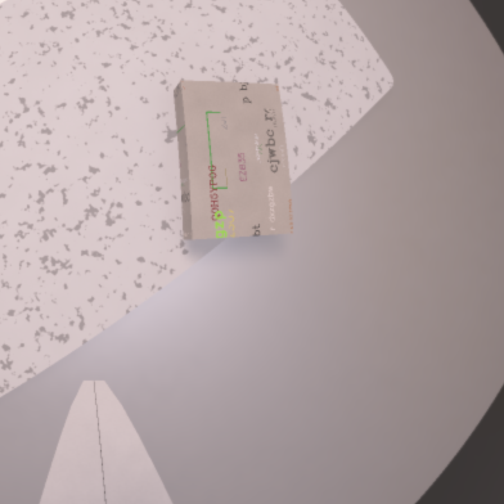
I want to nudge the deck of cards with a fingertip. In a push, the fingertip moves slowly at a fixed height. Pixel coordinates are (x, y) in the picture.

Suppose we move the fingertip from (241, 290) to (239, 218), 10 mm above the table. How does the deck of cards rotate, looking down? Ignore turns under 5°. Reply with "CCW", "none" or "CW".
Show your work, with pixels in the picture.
In the picture, it goes mostly up.
The center of mass is at (234, 159).
The push's line passes through the center of mass.
Pushing up, through the center of mass, slides it with almost no turn.
Answer: none
